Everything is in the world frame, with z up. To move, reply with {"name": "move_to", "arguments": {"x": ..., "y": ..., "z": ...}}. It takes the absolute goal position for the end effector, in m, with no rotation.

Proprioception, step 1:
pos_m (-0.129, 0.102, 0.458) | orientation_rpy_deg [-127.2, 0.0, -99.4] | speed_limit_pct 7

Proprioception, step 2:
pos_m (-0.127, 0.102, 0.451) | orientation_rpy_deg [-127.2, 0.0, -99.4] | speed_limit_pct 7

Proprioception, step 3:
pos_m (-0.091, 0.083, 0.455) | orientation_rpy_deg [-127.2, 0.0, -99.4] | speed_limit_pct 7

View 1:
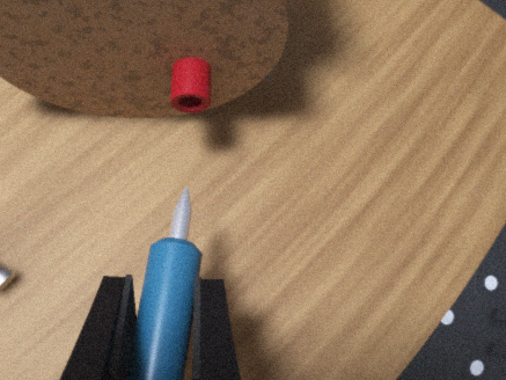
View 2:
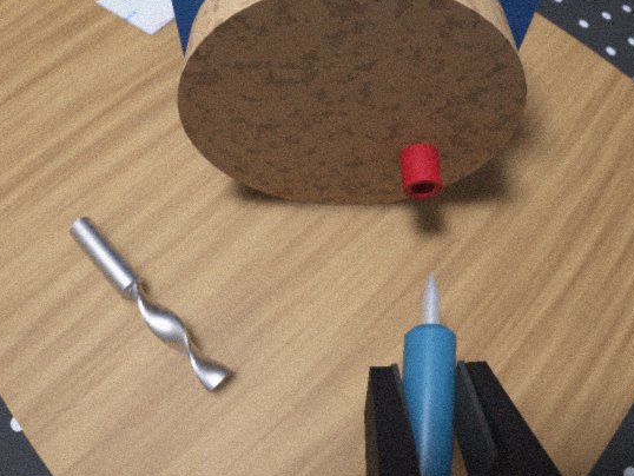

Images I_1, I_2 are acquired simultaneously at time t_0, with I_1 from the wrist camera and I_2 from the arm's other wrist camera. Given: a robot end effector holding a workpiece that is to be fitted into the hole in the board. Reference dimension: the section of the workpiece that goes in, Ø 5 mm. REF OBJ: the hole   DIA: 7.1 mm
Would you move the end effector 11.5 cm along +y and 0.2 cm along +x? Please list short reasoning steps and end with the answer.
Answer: Now at (-0.091, 0.083, 0.455)
Move by (0.002, 0.115, 0.000)
x: -0.091 + 0.002 = -0.089
y: 0.083 + 0.115 = 0.198
z: 0.455 + 0.000 = 0.455
So: {"name": "move_to", "arguments": {"x": -0.089, "y": 0.198, "z": 0.455}}
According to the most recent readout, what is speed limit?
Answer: 7%
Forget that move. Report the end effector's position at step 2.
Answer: (-0.127, 0.102, 0.451)
